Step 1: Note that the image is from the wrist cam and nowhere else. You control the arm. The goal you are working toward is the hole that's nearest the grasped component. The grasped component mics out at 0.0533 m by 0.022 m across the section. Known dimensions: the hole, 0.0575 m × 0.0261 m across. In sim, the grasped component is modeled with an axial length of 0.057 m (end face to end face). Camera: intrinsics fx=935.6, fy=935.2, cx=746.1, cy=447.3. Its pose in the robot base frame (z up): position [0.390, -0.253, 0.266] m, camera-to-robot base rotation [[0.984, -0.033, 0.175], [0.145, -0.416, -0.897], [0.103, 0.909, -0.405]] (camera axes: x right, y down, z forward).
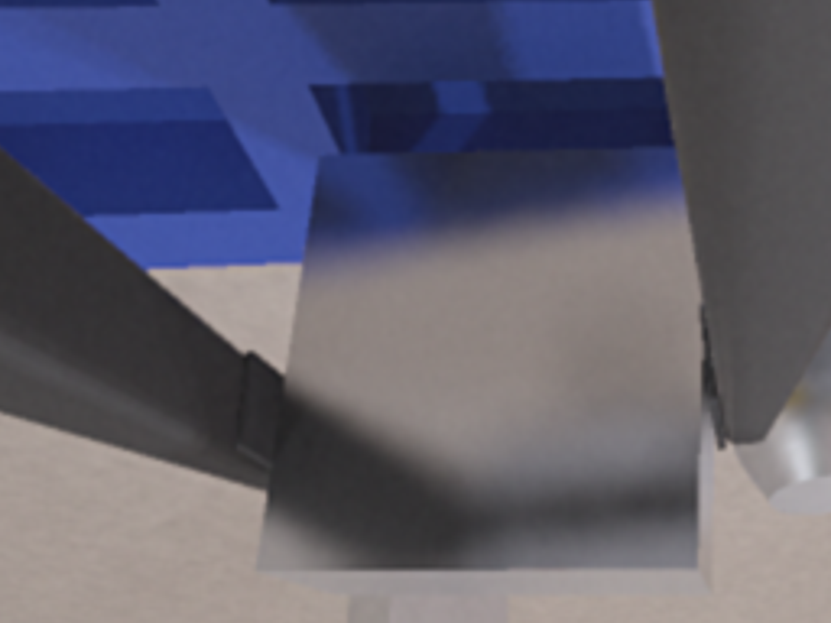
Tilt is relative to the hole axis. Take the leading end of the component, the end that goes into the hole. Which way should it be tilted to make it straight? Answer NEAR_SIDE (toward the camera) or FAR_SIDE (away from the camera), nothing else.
FAR_SIDE
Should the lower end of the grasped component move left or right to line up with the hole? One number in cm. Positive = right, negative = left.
0.0
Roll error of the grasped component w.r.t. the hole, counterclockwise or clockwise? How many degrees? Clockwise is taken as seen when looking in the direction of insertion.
7 deg counterclockwise
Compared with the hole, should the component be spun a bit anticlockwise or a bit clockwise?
clockwise
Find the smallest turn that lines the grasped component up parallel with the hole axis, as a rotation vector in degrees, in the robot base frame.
[-8, 5, 0]
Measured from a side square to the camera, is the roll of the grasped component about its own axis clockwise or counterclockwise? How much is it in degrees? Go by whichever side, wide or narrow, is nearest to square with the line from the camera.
17 deg counterclockwise
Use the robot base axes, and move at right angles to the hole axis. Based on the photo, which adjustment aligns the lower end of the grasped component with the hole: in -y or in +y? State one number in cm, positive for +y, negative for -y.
-0.2
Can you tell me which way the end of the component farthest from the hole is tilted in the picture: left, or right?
Left
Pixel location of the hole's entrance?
[532, 145]
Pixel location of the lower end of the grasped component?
[531, 194]
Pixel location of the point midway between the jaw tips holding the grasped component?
[517, 428]
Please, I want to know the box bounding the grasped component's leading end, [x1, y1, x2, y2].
[318, 146, 716, 235]
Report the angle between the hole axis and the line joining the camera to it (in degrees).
48
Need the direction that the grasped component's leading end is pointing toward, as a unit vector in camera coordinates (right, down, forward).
[0.00, -0.96, 0.29]
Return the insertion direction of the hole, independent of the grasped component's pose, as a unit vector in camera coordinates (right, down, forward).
[-0.10, -0.91, 0.40]
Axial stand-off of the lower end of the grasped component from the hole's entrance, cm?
1.1 cm
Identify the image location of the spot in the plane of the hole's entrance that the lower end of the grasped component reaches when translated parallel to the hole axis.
[530, 137]
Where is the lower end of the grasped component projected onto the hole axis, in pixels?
[532, 202]
